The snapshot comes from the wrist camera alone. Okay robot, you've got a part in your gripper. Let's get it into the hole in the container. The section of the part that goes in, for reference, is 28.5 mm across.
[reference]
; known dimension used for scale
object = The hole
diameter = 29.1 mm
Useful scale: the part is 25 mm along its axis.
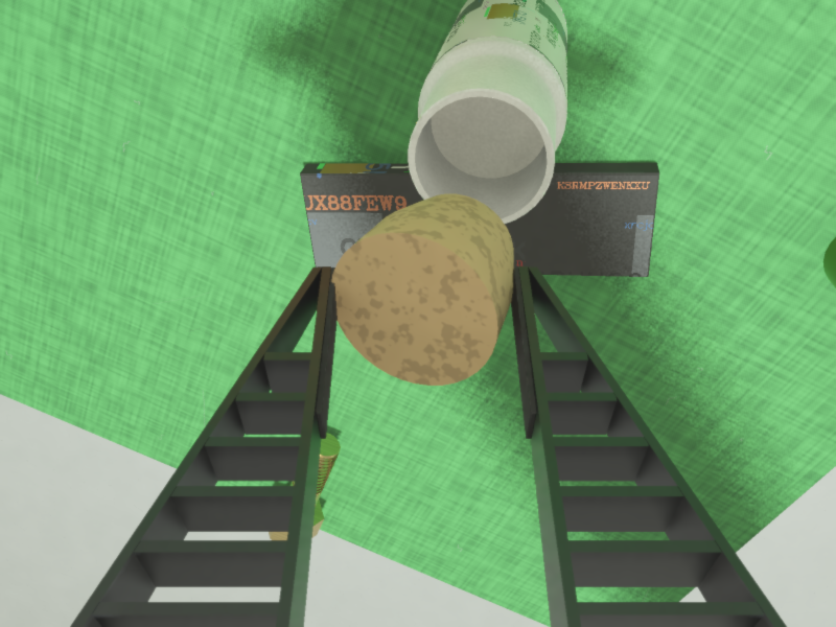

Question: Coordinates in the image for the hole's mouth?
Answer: (479, 162)

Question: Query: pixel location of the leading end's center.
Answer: (457, 247)

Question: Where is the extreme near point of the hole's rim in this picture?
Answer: (495, 98)

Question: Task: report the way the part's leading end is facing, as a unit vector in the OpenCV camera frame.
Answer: [0.36, -0.52, 0.77]

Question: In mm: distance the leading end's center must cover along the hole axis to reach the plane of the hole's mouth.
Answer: 29 mm

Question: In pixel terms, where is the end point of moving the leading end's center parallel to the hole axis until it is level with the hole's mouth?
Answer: (473, 185)

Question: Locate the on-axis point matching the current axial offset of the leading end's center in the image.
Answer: (465, 221)

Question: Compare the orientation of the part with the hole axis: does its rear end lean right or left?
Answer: left

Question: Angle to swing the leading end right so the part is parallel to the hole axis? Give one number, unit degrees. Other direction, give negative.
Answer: -11.6

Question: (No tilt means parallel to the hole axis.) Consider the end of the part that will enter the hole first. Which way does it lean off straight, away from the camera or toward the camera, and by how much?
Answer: Toward the camera, 2.4°

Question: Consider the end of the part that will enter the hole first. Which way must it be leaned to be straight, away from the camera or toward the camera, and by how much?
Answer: Away from the camera, 2.4°

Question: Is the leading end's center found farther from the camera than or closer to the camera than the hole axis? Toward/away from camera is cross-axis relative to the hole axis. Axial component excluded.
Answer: farther
